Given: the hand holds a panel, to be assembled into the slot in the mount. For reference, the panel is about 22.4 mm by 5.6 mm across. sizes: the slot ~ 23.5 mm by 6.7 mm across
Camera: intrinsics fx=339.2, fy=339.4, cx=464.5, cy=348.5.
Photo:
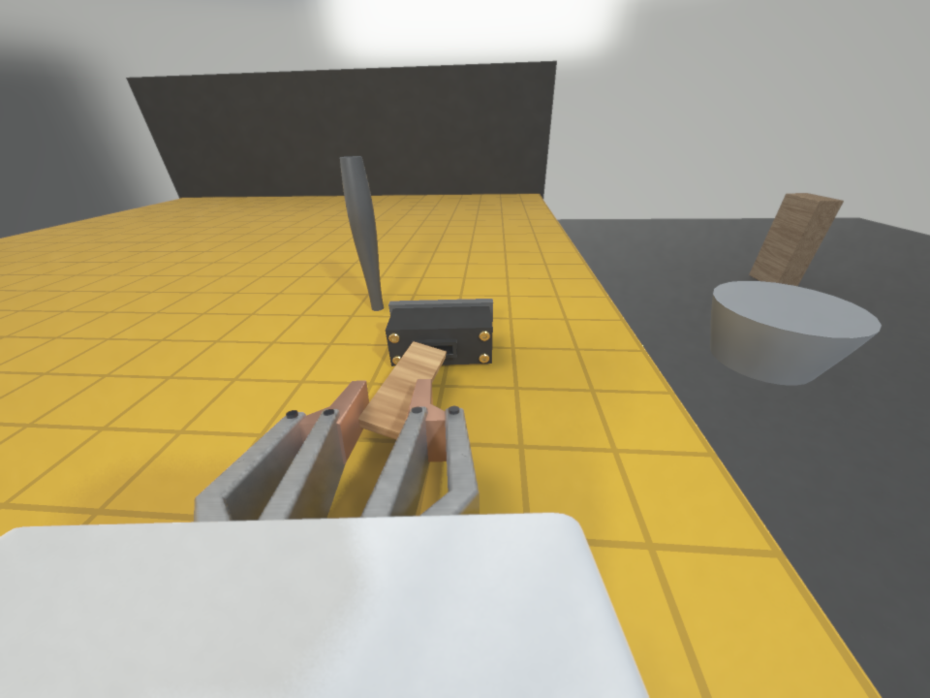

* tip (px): [429, 349]
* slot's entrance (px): [434, 350]
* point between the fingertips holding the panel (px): [393, 397]
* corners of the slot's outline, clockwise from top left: [416, 346], [452, 345], [452, 354], [417, 355]
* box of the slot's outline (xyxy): [416, 345, 452, 355]
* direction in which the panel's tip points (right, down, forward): [0.24, -0.52, 0.82]
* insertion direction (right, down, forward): [-0.01, -0.54, 0.84]
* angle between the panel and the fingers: 19°
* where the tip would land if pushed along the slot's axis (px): [429, 346]
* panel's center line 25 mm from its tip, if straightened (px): [426, 373]
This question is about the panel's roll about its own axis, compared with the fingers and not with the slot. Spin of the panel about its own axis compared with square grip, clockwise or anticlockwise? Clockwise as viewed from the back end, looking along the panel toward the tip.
clockwise
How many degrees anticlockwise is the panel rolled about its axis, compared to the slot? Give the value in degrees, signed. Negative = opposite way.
-12
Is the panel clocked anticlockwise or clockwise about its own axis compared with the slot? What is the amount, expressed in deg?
clockwise, 12°
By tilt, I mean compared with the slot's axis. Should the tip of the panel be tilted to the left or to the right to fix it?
The tip should be tilted to the left.
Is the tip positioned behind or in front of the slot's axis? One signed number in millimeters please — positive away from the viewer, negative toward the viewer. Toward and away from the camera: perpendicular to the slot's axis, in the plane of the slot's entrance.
-3
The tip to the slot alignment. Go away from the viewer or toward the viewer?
away
